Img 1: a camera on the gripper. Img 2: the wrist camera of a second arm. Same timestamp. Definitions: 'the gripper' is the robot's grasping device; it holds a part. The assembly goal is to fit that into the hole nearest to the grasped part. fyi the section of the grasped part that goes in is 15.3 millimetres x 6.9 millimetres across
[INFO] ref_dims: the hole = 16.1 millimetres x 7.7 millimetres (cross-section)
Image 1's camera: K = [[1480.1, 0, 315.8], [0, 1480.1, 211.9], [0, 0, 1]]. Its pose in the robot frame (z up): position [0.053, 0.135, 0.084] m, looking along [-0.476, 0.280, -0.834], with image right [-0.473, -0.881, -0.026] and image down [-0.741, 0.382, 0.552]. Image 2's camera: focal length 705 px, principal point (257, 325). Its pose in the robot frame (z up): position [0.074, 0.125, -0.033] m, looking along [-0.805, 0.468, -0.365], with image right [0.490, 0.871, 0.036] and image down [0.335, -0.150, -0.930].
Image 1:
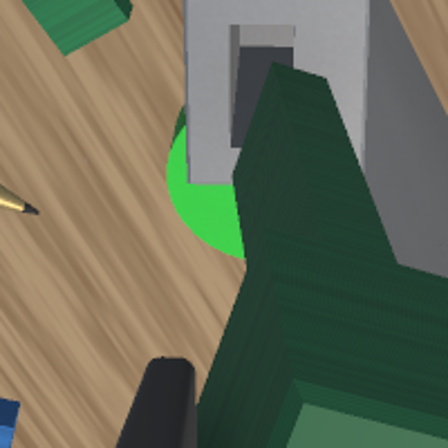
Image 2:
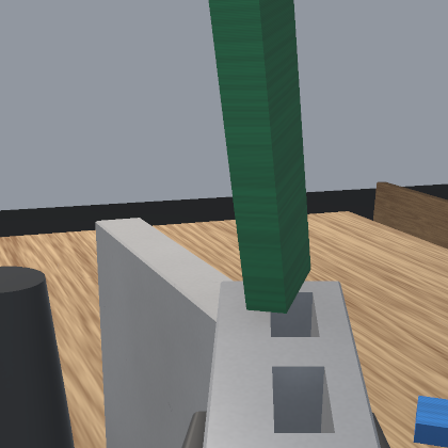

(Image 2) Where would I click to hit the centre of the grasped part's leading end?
(280, 288)
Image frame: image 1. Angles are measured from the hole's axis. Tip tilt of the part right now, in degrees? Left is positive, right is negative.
+5°
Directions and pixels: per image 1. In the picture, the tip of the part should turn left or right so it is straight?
right
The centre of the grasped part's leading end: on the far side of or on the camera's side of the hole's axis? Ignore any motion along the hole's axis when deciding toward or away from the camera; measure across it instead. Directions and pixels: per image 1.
far side
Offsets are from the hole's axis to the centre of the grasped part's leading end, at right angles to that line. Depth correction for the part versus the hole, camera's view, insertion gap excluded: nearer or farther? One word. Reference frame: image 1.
nearer
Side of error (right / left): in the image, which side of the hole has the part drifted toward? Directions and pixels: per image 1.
Right
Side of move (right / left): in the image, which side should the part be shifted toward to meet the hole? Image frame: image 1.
Left
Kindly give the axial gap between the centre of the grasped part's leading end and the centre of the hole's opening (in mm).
2.7
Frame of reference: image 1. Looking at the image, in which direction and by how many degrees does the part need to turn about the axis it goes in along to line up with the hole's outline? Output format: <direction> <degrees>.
counterclockwise 19
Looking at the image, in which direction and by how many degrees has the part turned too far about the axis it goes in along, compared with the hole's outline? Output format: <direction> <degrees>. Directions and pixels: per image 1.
clockwise 19
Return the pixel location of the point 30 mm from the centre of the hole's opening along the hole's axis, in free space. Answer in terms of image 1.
(255, 195)
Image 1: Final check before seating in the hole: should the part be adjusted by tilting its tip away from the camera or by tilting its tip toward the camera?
It should be adjusted by tilting its tip 4° toward the camera.
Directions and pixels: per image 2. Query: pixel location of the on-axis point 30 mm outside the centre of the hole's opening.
(298, 134)
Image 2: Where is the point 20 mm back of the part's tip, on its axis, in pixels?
(269, 177)
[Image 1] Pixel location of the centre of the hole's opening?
(261, 87)
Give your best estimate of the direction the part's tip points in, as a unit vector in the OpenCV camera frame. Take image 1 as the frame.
[-0.11, -0.39, 0.92]
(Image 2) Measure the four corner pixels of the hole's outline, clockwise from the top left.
(269, 292), (312, 292), (319, 336), (270, 336)
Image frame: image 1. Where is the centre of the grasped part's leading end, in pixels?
(278, 127)
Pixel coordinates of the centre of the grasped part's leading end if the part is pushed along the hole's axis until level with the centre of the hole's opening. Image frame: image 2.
(279, 302)
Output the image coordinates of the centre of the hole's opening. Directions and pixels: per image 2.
(293, 313)
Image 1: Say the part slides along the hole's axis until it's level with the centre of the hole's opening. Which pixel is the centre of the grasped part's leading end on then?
(278, 118)
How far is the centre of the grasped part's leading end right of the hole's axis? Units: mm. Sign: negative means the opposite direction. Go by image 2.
-2.3
